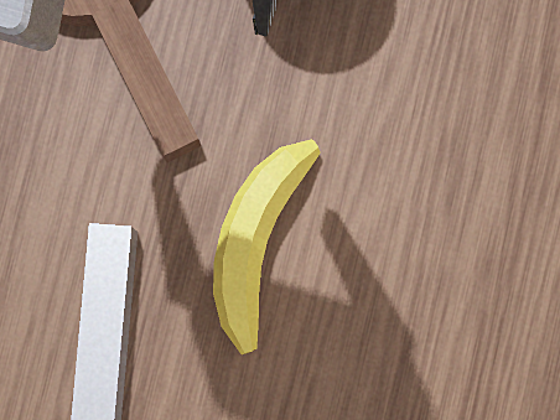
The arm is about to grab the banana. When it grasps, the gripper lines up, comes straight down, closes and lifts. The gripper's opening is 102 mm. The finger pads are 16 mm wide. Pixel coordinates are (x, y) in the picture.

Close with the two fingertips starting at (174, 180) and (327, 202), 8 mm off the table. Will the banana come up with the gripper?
Yes
